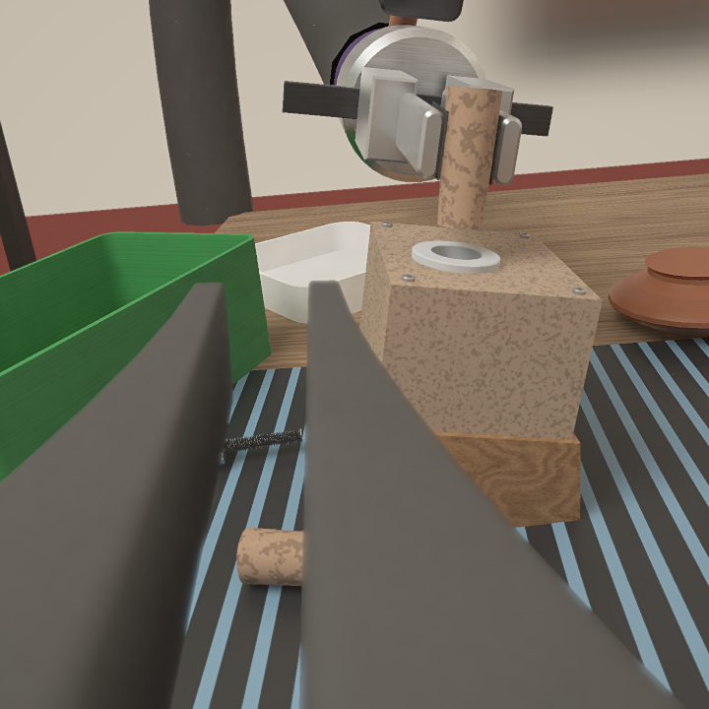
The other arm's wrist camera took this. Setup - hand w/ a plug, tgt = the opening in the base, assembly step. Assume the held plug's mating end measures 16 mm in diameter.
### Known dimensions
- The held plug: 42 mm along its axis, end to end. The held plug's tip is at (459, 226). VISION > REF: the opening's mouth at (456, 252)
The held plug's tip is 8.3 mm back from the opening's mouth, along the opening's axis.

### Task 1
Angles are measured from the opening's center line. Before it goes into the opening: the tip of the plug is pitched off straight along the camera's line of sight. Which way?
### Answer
Toward the lens
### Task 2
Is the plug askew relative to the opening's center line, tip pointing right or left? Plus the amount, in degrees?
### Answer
right, 1.9°
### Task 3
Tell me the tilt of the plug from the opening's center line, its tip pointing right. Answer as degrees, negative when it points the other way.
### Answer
1.9
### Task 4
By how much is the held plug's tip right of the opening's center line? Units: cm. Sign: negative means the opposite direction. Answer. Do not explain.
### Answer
-0.03
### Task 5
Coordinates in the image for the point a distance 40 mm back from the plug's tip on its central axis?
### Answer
(473, 96)
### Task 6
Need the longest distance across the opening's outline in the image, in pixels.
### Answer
52 px
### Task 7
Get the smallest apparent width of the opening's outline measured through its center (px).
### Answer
13 px
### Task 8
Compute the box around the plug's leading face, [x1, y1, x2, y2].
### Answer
[437, 222, 481, 229]
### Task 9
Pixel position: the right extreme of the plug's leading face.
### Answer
(481, 228)
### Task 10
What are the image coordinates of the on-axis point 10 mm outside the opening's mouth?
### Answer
(461, 222)
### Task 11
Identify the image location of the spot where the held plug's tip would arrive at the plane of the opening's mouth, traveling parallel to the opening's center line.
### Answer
(455, 251)
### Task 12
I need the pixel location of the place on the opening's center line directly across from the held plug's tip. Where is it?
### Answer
(460, 227)
